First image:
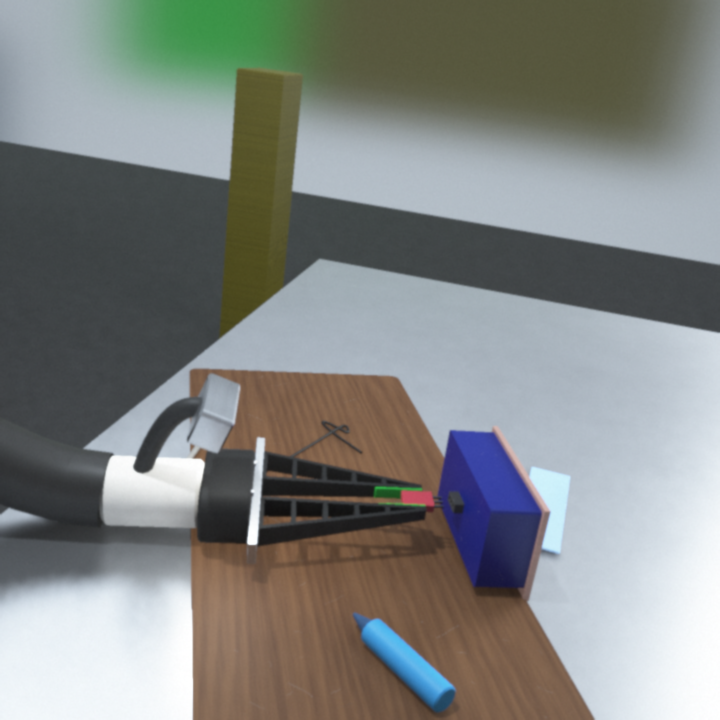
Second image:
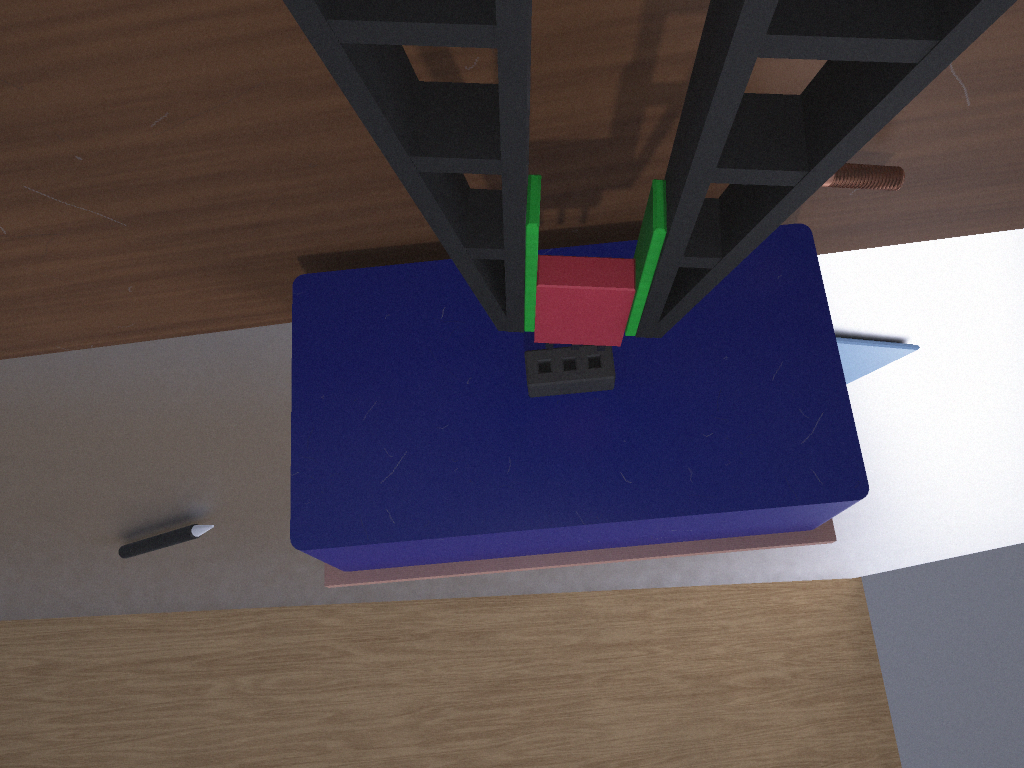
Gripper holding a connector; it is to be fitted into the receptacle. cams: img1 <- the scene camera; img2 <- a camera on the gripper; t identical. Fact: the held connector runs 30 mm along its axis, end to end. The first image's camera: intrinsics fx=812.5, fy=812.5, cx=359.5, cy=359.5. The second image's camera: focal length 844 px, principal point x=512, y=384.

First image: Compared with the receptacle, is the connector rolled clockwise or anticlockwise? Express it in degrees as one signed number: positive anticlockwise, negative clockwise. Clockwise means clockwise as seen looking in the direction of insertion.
-7

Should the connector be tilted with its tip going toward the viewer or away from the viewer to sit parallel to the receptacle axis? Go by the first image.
away

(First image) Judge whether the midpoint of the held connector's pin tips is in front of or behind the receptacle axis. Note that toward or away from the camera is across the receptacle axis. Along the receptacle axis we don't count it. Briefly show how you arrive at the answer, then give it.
The first image: tip at x=442, y=502, receptacle at x=451, y=502
The second image: tip at x=575, y=346, receptacle at x=569, y=363
Let g be the gap along the axis, d the offset away from the first image's camera, and s the offset downward in the first image
s ≈ 0.4 mm
In the first image it looks 6.4 mm out along the axis: 0.96 g + 0.28 d = 6.4
In the second image it looks 1.1 mm across the axis (right is positive): 0.8 d - 0.6 s = 1.1
Solving: g = 6.2 mm, d = 1.7 mm
Answer: behind
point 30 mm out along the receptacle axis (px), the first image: x=411, y=500
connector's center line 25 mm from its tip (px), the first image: x=408, y=501
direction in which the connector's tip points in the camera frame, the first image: [0.99, 0.05, 0.10]
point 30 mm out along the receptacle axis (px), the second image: x=569, y=302
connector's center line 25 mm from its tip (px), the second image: x=584, y=285
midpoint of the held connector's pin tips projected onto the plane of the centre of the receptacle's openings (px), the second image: x=575, y=357
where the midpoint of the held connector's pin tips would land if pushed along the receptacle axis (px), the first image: x=450, y=502
